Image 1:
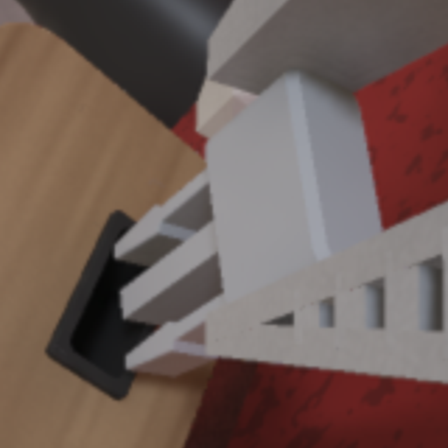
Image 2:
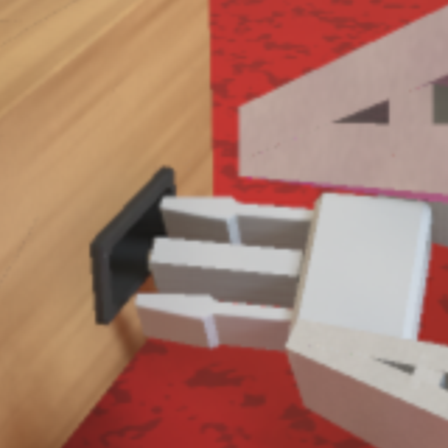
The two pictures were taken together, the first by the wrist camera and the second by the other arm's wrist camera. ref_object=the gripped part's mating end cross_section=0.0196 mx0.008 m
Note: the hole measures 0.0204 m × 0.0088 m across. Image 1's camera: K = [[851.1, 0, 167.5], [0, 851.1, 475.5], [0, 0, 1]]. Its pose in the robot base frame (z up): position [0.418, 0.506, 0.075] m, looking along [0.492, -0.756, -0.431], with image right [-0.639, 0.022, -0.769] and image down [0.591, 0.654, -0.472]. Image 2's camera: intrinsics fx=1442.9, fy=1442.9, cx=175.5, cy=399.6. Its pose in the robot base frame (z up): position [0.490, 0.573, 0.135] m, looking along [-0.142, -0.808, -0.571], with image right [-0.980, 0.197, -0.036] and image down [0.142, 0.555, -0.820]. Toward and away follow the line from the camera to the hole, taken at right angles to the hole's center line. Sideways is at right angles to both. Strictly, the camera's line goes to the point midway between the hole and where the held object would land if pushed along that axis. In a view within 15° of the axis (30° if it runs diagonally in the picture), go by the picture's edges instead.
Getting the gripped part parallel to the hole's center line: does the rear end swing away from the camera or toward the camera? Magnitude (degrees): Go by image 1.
toward, 7 degrees

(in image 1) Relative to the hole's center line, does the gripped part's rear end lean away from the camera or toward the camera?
away

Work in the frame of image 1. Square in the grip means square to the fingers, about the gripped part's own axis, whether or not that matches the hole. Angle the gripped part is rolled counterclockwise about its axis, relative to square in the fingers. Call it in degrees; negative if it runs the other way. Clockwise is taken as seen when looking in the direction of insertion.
-1

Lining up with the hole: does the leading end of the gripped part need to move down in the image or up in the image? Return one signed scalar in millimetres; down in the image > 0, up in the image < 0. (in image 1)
-2.6

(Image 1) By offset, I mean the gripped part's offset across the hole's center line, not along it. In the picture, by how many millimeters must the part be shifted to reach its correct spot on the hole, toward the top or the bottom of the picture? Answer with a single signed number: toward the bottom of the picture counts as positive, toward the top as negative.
-2.6 mm

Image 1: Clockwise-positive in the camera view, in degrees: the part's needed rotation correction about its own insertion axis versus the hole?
26°

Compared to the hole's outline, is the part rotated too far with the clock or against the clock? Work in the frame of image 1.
against

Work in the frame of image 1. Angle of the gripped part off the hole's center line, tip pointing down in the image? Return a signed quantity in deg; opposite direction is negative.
4

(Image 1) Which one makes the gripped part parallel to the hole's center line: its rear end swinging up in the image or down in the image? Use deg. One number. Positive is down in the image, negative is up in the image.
4

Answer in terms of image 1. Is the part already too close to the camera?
No

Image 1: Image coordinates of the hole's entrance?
[122, 301]

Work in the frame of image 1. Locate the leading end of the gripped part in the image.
[145, 311]

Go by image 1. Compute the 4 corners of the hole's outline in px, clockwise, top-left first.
[123, 223], [173, 261], [120, 382], [66, 346]

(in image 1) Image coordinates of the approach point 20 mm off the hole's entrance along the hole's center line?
[208, 251]

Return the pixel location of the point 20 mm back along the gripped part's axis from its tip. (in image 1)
[242, 242]

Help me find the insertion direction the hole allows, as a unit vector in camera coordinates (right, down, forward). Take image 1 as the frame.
[-0.54, 0.12, 0.83]

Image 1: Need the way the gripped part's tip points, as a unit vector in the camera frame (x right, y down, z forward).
[-0.58, 0.25, 0.77]

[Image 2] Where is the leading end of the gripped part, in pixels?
[154, 266]

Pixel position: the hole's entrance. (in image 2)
[142, 244]

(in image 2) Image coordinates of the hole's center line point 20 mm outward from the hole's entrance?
[283, 269]

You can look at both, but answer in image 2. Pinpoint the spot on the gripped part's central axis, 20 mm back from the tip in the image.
[300, 280]

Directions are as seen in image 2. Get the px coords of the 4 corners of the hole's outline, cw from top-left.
[171, 182], [173, 239], [112, 310], [108, 251]

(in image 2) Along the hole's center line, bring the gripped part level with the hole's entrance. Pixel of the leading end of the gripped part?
[143, 264]

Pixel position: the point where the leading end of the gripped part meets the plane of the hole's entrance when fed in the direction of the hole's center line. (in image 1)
[139, 314]

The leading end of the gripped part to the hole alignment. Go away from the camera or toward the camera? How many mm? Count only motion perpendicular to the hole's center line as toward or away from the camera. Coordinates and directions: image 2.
toward, 1.5 mm

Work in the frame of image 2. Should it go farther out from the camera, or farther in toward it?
Farther in toward the camera, 1.5 mm.
